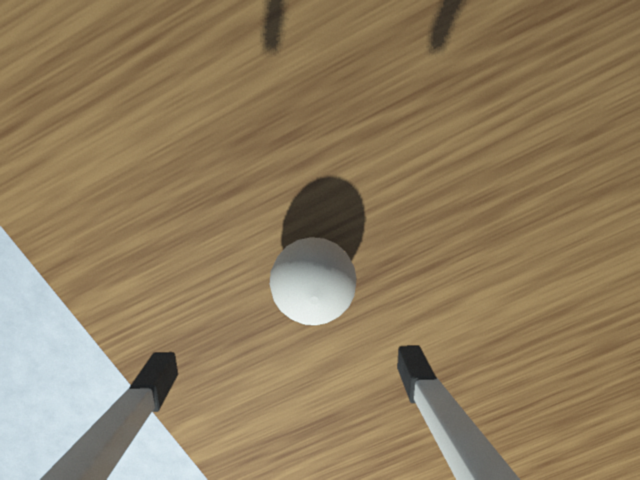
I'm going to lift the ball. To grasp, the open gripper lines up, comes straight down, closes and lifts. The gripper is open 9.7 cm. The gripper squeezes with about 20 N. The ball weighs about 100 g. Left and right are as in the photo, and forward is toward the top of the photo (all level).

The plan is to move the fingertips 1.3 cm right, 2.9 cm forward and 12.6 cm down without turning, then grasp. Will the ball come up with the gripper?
No.

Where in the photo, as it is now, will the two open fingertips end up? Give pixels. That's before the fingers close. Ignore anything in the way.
[248, 225] and [375, 223]

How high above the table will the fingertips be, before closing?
3.1 cm
